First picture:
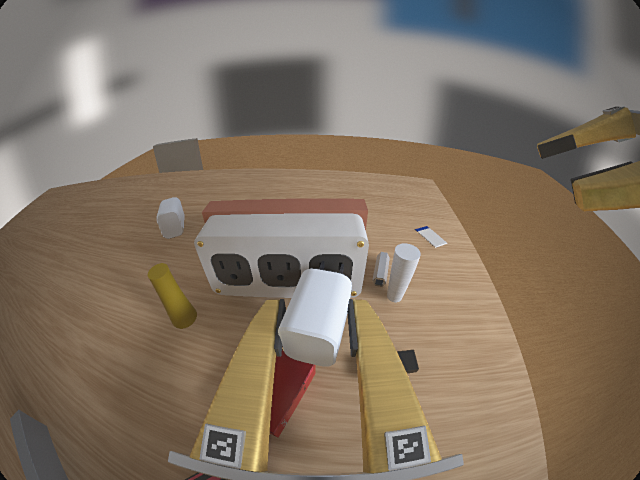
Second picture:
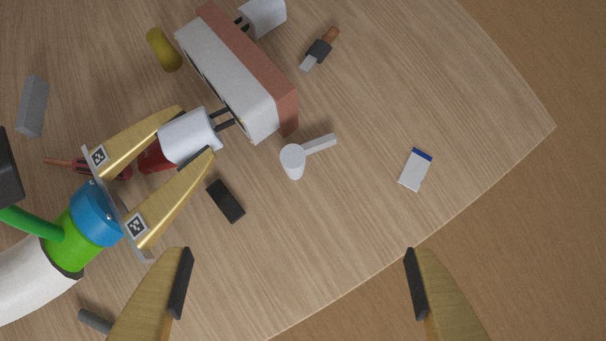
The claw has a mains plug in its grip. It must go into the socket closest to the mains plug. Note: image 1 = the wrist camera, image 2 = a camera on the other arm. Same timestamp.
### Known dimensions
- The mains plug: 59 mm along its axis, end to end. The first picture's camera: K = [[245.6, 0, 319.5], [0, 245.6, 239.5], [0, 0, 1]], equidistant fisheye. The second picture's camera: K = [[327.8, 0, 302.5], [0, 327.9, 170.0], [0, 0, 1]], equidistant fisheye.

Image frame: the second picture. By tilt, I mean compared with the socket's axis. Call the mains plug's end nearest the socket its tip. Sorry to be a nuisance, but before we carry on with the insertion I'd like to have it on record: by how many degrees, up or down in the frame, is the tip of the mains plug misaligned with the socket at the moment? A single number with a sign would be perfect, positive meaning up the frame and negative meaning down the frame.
-12.1°
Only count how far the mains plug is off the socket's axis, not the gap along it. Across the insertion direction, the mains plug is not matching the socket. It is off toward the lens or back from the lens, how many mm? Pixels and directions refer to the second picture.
Toward the lens, 2.8 mm.
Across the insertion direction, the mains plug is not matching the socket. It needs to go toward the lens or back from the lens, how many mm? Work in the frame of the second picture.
Back from the lens, 2.8 mm.
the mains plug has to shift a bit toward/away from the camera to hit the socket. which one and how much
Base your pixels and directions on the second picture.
away, 2.8 mm
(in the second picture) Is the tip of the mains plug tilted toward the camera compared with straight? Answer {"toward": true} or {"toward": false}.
{"toward": true}
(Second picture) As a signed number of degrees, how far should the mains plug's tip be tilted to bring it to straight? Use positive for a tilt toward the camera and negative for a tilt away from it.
-8.5°
